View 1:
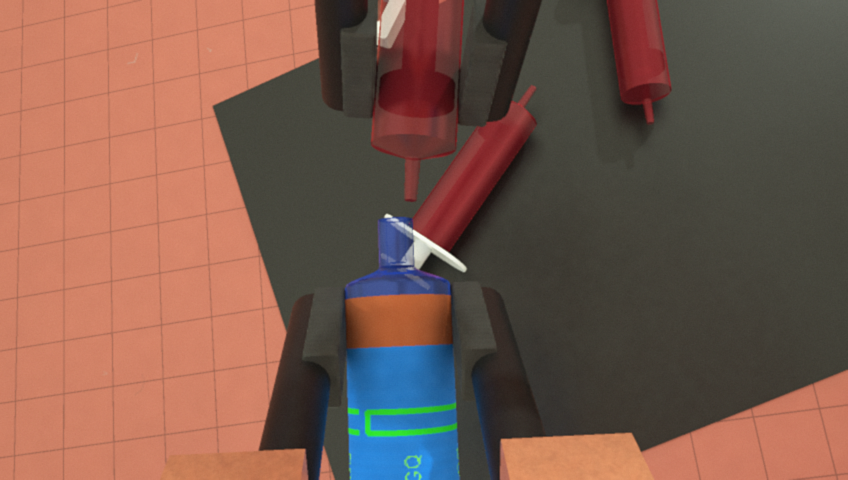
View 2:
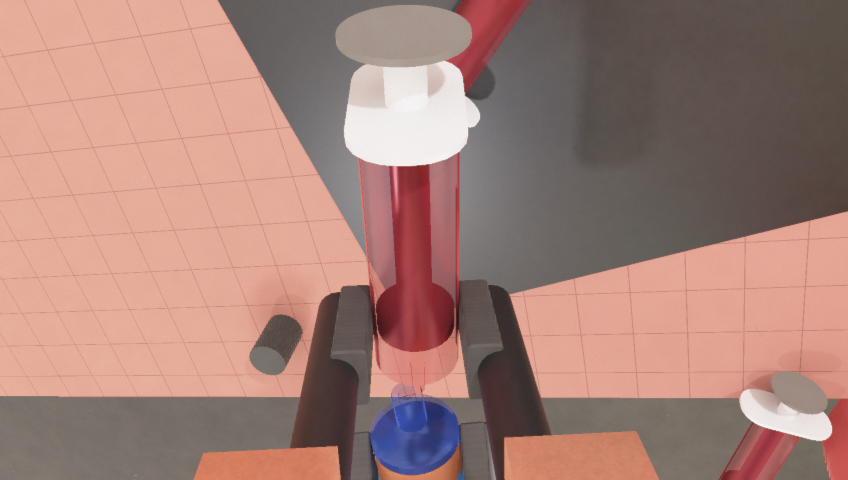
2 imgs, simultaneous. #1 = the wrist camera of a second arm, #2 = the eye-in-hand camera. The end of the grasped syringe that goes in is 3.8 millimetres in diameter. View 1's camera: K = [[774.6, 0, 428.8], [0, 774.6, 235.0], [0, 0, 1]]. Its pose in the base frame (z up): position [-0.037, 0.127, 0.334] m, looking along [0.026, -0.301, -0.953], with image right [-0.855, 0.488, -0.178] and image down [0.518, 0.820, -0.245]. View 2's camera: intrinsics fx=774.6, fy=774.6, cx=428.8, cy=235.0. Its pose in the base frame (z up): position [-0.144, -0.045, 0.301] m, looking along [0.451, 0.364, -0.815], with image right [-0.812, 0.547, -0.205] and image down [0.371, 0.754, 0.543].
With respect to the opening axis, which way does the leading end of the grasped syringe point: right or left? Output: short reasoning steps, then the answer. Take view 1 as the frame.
Leading end at (410, 200)
50 mm back along its center line: (422, 10)
If it were straight, that would be at (402, 7)
The difference has a component of 19.2 px right
At about 3.91 px/mm, that's 19.2 / 3.91 = 4.9 mm
Its back end leans asin(4.9 / 50) = 6° that way, so its leading end points left
Answer: left
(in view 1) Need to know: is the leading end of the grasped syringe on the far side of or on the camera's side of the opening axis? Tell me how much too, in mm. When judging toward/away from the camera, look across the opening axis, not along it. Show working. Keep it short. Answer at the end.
View 1: leading end at (410, 200), opening at (395, 219)
View 2: leading end at (418, 389), opening at (406, 393)
Let g be the gap along the axis, d the offset away from view 1's camera, and s the offset to the right in view 1
s ≈ 3.9 mm
In view 1 it looks 4.7 mm out along the axis: 0.99 g - 0.16 d = 4.7
In view 2 it looks 0.2 mm out along the axis: 0.65 g + 0.75 d - 0.14 s = 0.2
Solving: g = 4.3 mm, d = -2.7 mm
Answer: camera's side, 2.7 mm
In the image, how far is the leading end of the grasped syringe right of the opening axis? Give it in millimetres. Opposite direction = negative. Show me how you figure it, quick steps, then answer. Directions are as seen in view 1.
Leading end at (410, 200), opening at (395, 219)
Gap along the axis ≈ 4.3 mm
Pushed straight in, it lands at (411, 217)
Its miss has a component of 15.9 px right
Scale that way ≈ 4.05 px/mm
Offset = 15.9 / 4.05 = 3.9 mm
Answer: 3.9
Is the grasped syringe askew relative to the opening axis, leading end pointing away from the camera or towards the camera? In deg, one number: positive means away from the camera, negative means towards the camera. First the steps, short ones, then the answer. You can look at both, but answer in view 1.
Leading end at (410, 200)
50 mm back along its center line: (422, 10)
If it were straight, that would be at (402, 7)
The difference has a component of 2.0 px away from the camera
At about 1.69 px/mm, that's 2.0 / 1.69 = 1.2 mm
Its back end leans asin(1.2 / 50) = 1° that way, so its leading end points towards the camera
Answer: -1
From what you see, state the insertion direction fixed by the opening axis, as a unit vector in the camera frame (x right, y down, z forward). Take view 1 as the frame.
[0.04, 0.99, -0.14]
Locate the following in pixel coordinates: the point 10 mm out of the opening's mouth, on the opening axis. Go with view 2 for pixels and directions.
(401, 368)
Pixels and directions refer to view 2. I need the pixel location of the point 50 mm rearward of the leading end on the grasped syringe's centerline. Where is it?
(412, 242)
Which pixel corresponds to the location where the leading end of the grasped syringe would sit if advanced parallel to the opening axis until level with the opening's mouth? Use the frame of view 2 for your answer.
(420, 399)
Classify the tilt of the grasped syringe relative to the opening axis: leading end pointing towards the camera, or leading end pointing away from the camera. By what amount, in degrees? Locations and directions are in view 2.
0°
